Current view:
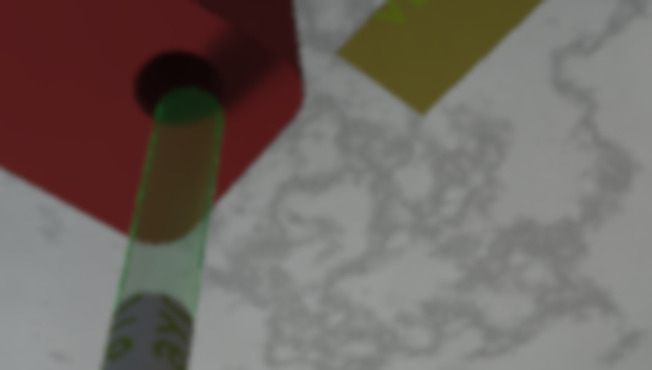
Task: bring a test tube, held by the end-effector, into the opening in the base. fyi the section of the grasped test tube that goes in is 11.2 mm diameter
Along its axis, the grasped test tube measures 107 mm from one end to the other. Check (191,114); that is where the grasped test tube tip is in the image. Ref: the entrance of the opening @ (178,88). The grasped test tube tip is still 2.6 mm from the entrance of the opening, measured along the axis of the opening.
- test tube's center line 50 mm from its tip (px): (155,308)
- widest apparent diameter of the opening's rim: 81 px
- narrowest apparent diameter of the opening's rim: 69 px
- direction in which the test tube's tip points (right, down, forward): [0.07, -0.65, 0.76]
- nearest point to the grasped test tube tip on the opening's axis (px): (178,96)
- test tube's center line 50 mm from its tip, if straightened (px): (189,314)
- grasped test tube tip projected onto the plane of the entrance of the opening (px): (191,105)
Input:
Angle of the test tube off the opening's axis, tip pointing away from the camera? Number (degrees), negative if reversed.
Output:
1
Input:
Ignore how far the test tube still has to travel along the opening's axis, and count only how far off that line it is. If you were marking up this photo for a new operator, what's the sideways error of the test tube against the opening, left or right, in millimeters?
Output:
Right, 2.2 mm
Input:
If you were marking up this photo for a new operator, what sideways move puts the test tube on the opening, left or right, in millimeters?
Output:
Left, 2.2 mm
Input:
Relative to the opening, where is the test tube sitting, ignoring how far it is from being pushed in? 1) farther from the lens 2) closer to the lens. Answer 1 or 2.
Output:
1
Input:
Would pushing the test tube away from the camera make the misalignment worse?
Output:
Yes
